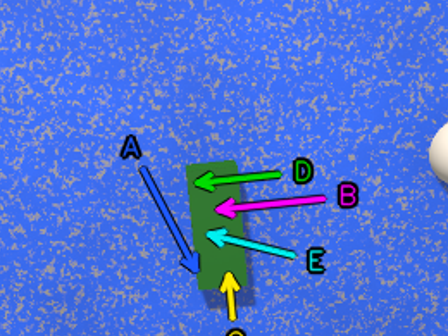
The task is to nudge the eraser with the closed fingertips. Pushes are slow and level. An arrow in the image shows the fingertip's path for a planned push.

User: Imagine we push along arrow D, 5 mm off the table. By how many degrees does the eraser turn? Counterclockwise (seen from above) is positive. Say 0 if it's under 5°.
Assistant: 48
